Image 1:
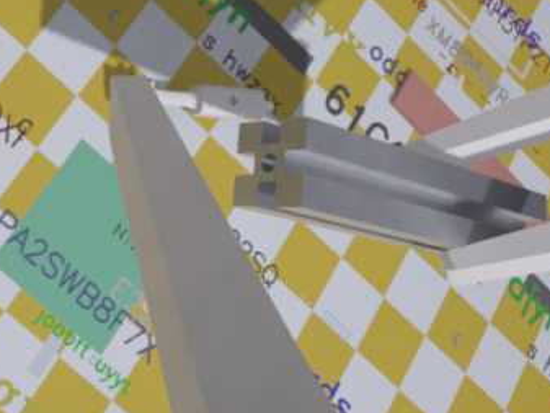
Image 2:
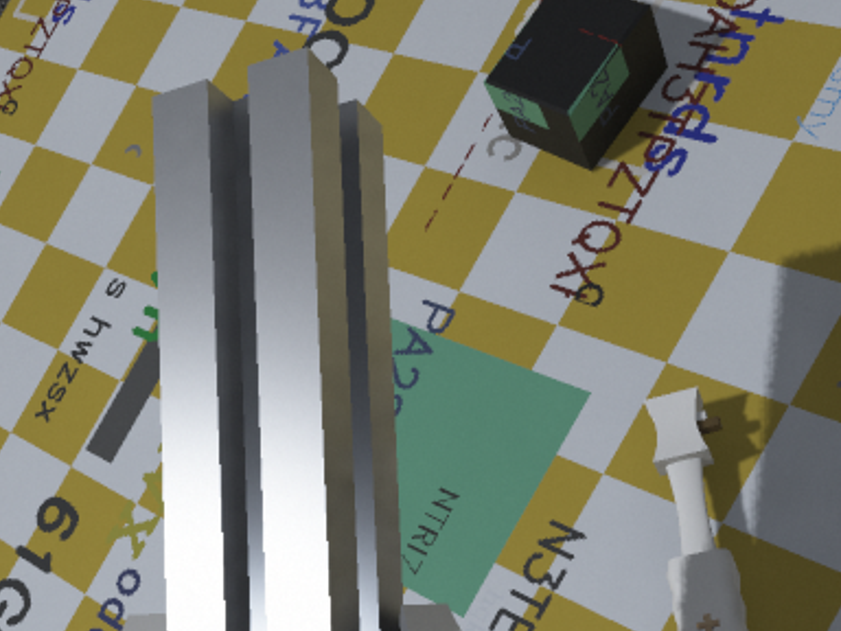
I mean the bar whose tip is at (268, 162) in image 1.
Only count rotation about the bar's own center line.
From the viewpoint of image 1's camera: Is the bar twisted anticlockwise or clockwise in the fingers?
Clockwise
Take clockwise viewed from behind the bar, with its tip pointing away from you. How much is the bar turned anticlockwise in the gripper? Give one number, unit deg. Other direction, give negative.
28
